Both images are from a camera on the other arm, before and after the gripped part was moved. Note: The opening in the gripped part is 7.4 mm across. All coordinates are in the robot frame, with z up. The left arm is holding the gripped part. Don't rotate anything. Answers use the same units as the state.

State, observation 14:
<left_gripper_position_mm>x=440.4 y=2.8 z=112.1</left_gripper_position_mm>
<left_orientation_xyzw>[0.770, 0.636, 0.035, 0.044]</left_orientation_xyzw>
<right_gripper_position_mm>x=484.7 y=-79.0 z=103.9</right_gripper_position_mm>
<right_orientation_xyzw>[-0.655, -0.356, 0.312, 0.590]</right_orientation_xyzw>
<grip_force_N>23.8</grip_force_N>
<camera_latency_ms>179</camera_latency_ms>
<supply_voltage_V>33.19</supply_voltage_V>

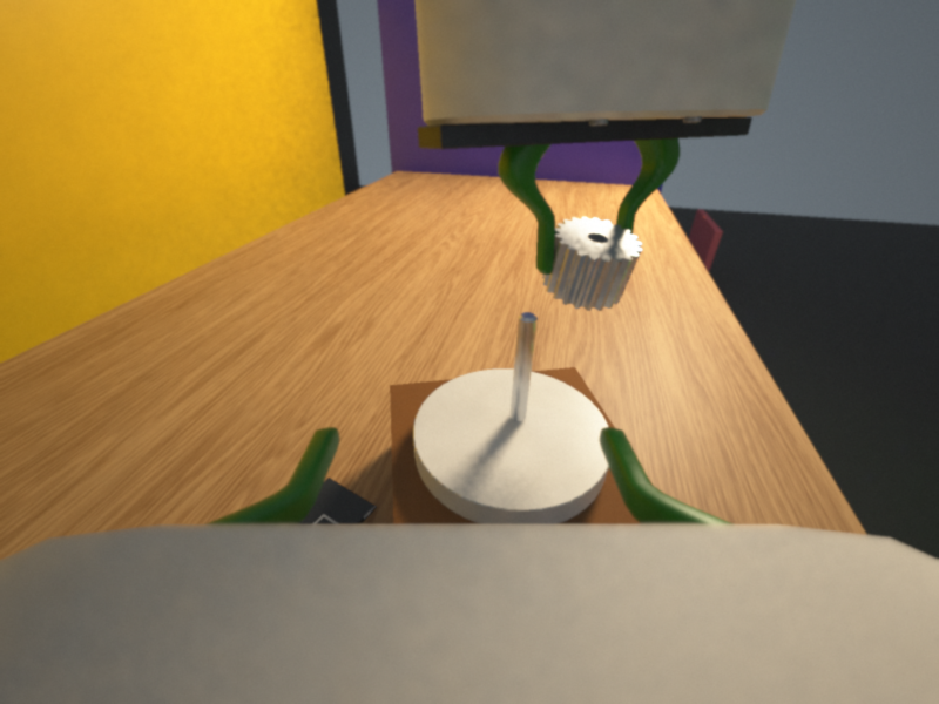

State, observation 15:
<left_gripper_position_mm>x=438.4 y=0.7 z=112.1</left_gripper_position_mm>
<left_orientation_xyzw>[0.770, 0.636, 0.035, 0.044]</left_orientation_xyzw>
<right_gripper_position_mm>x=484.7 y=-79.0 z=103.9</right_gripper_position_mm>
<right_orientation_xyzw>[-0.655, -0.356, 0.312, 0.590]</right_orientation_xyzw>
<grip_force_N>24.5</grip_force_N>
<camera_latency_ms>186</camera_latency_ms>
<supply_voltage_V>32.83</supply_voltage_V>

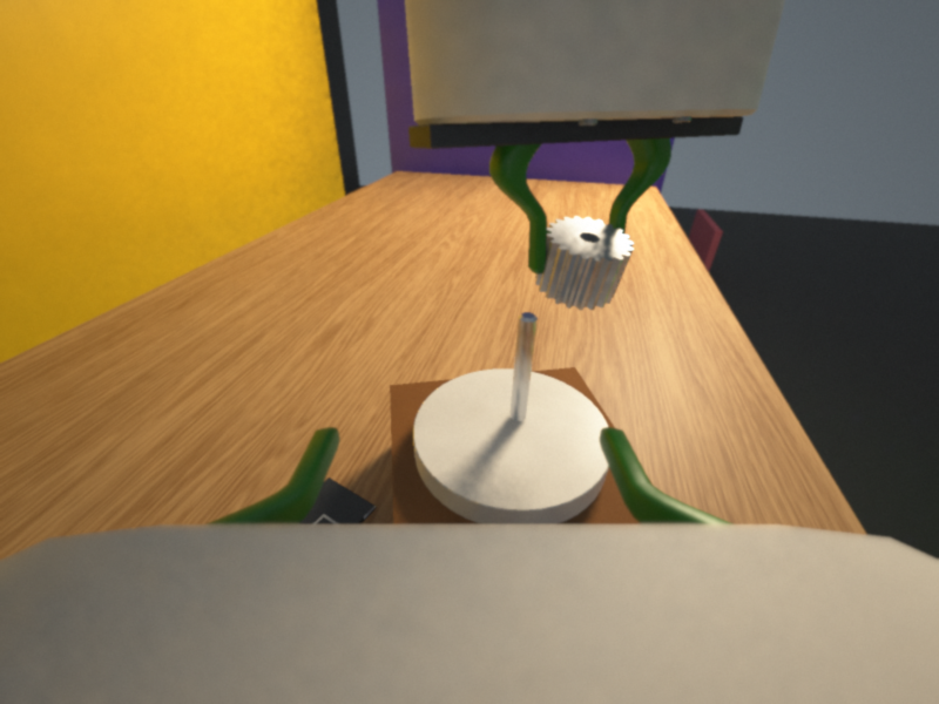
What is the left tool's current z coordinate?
112.1

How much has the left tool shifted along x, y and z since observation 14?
x=-2.0 y=-2.1 z=0.0

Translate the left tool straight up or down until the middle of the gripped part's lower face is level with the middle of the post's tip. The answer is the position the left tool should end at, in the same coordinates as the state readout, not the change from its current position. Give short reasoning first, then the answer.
Now at x=438.4 y=0.7 z=112.1
Move by x=0.0 y=0.0 z=-3.4
x: 438.4 + 0.0 = 438.4
y: 0.7 + 0.0 = 0.7
z: 112.1 - 3.4 = 108.7
Answer: x=438.4 y=0.7 z=108.7
